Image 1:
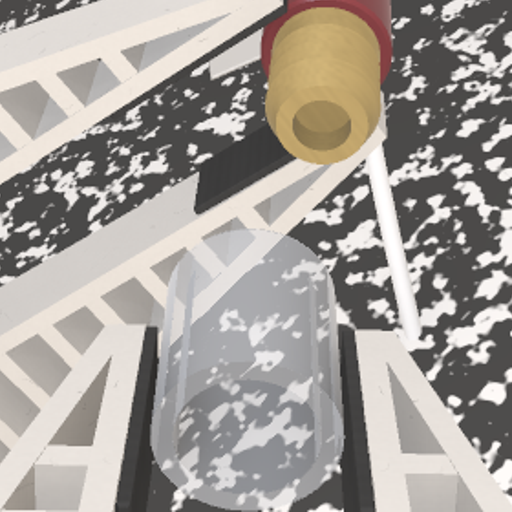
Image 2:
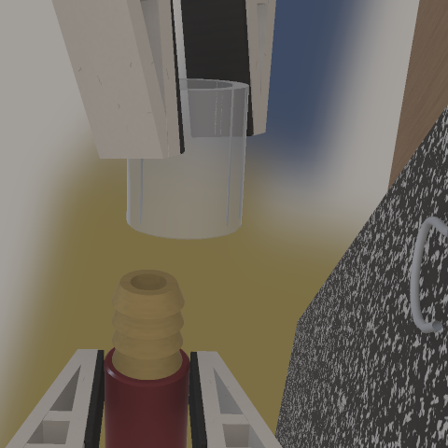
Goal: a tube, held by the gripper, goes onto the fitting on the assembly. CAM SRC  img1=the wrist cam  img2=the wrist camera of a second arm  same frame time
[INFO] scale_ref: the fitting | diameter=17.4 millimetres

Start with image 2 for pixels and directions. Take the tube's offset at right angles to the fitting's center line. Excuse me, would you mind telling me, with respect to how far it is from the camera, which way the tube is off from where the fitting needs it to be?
Too near the camera
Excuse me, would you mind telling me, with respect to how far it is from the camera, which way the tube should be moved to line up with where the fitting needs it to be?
Farther from the camera
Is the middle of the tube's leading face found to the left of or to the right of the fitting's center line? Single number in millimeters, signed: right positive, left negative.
+7.3
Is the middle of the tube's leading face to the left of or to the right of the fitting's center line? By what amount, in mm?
right, 7.3 mm
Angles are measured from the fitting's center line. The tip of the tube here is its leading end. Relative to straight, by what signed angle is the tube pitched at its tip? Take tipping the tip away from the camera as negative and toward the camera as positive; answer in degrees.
+4.5°
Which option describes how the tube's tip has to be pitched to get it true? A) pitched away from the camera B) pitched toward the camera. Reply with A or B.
A
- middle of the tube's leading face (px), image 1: (251, 297)
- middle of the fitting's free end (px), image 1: (321, 125)
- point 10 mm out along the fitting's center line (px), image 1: (319, 163)
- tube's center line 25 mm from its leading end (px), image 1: (247, 423)
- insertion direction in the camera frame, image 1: [0.06, -0.48, 0.87]
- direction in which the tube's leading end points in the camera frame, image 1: [0.00, -0.44, 0.90]
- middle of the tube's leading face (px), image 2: (183, 221)
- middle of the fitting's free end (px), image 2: (148, 281)
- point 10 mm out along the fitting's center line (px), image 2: (149, 242)
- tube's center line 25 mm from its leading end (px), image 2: (187, 97)
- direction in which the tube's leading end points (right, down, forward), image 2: [-0.01, 0.96, 0.28]
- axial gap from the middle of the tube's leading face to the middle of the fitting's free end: 21.5 mm
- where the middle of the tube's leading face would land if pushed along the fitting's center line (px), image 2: (180, 315)
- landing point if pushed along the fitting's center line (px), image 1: (262, 206)
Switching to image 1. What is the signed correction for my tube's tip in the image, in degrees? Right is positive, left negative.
3.3°
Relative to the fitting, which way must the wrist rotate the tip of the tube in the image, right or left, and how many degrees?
Right, 3.3 degrees
